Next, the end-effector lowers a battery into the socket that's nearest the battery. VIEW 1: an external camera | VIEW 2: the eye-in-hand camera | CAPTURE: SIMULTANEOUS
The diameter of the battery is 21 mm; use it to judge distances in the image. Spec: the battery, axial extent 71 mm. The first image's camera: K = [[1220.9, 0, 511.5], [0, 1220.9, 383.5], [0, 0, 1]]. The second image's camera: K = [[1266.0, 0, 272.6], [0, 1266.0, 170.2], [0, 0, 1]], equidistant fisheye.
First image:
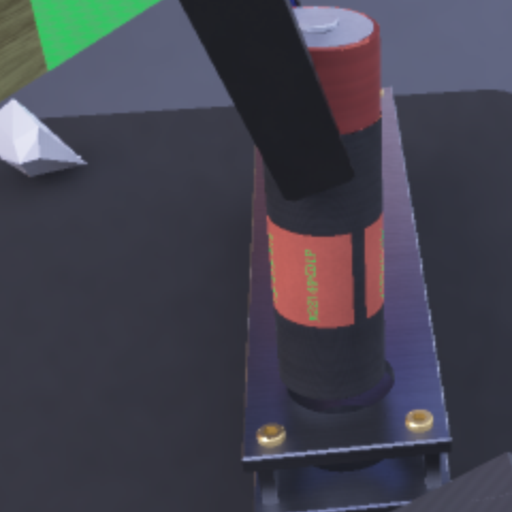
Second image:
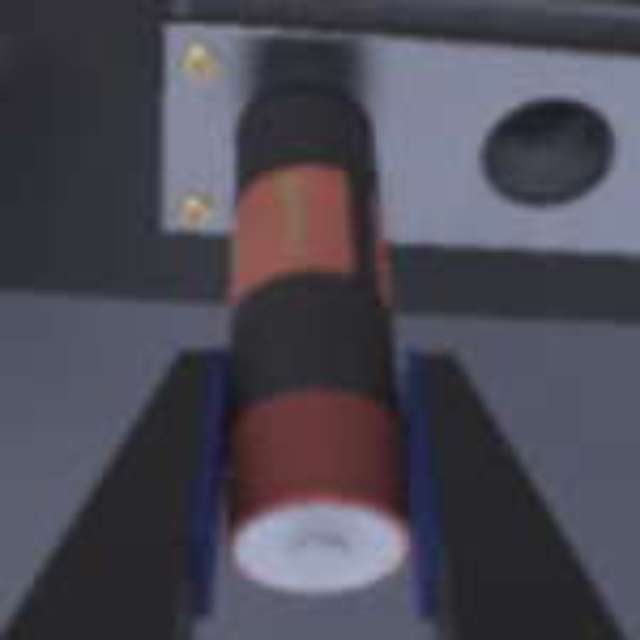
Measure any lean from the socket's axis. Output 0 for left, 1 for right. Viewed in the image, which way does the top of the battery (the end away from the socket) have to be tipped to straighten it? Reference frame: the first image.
0

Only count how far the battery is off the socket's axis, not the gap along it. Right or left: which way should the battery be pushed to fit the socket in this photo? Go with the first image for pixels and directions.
It should be pushed to the right.

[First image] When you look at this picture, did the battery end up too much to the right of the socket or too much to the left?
left

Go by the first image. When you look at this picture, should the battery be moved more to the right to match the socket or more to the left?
right
